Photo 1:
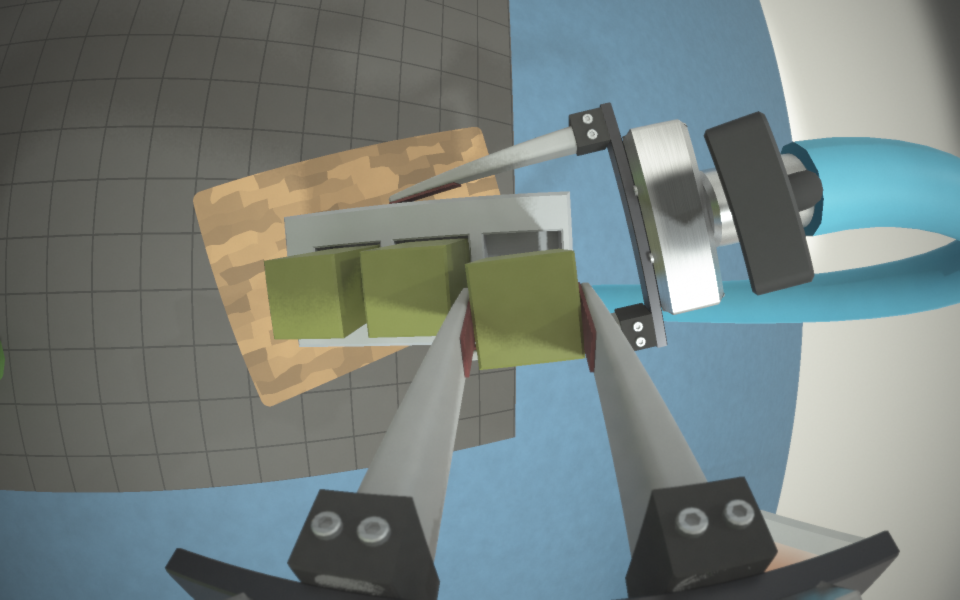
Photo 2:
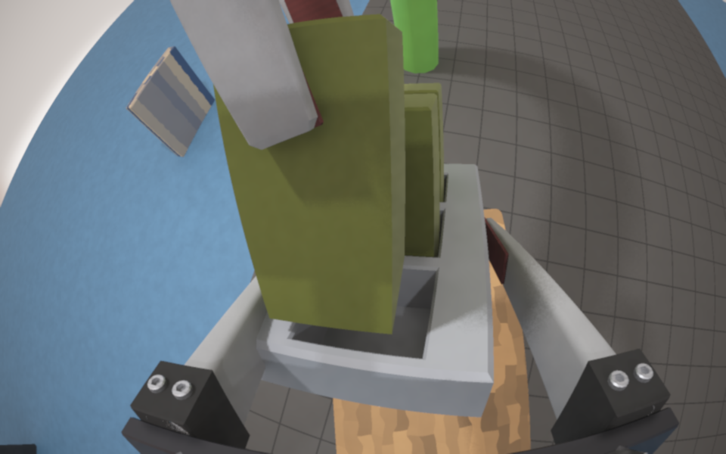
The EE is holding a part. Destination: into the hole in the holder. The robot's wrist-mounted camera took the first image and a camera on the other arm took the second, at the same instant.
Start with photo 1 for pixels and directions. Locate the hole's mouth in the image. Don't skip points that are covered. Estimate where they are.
[524, 271]

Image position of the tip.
[526, 288]

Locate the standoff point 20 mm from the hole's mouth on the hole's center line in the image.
[524, 276]

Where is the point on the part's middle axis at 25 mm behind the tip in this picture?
[526, 294]

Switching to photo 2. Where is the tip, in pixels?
[343, 288]

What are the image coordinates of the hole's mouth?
[370, 301]

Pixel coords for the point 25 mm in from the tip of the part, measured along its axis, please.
[335, 221]

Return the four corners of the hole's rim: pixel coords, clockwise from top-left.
[333, 261], [436, 268], [422, 356], [290, 337]

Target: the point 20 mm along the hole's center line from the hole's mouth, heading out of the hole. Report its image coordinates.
[363, 251]

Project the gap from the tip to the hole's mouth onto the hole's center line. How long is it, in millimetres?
5.4 mm

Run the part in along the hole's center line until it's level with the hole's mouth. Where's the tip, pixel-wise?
[345, 300]

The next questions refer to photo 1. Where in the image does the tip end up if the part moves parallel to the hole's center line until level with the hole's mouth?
[526, 287]

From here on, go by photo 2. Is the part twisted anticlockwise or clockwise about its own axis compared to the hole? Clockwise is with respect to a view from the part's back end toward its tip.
anticlockwise

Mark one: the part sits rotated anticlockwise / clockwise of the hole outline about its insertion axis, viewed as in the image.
anticlockwise

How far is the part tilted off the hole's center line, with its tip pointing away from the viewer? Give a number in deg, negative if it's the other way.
+0.6

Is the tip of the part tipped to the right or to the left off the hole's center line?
left

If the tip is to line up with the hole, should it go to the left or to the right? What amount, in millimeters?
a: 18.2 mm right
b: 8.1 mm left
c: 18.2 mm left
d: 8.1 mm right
d

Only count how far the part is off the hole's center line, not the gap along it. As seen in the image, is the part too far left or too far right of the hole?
Too far left

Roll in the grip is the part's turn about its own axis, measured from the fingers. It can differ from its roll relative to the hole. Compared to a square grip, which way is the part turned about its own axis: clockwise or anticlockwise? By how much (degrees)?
4.2° anticlockwise

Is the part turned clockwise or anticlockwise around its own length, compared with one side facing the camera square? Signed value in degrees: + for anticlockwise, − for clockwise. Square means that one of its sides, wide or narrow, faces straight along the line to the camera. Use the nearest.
-18.2

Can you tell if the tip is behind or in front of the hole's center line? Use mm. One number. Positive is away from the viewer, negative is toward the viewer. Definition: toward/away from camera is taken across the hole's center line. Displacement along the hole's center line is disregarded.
+2.3

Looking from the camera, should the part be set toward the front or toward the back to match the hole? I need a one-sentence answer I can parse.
It should be set toward the front.

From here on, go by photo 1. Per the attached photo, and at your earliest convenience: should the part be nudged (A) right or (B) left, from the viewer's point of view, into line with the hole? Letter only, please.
B

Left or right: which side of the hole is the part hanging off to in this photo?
right
